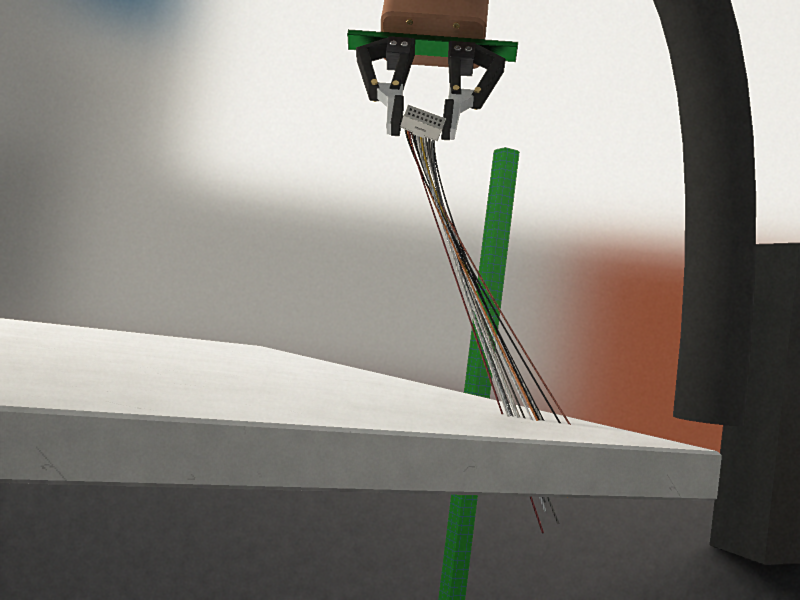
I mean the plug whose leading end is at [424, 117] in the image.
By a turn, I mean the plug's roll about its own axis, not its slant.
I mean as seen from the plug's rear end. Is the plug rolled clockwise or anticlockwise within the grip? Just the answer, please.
Anticlockwise
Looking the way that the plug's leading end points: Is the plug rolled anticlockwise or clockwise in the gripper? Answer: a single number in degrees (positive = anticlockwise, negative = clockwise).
+14
